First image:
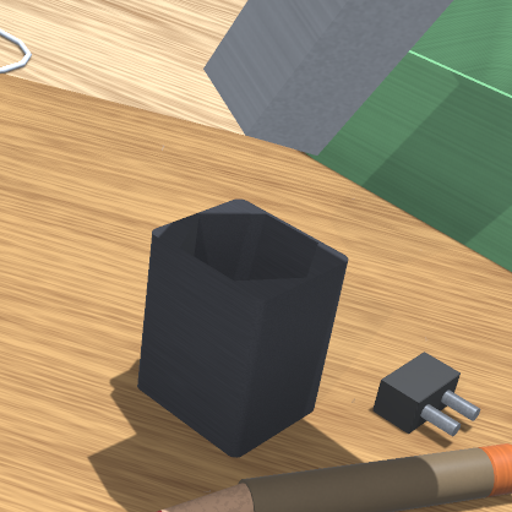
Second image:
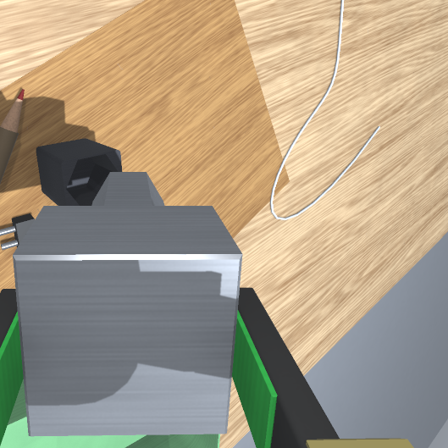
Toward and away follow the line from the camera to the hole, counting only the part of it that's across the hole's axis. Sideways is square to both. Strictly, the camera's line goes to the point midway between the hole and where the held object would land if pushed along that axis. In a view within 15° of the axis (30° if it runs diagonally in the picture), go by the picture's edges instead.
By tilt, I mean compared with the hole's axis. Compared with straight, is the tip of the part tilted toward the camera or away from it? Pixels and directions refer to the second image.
The tip is tilted 25° away from the camera.

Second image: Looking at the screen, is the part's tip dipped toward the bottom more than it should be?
No

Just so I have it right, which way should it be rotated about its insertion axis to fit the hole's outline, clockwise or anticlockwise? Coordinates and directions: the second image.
Anticlockwise

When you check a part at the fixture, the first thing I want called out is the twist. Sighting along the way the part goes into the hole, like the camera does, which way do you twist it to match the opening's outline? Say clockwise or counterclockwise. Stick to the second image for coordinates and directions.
counterclockwise
